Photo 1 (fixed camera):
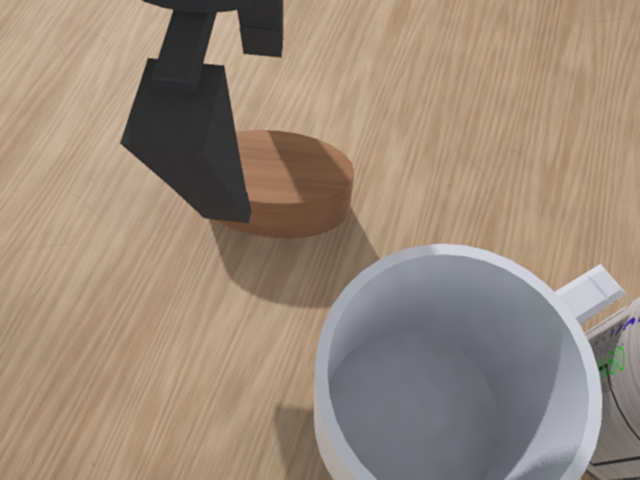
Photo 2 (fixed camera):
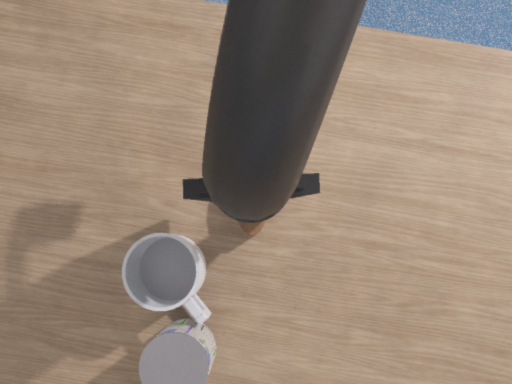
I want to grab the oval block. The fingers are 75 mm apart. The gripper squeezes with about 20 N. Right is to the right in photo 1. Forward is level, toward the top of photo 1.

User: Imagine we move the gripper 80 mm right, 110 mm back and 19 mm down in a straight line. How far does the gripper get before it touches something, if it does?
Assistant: About 48 mm
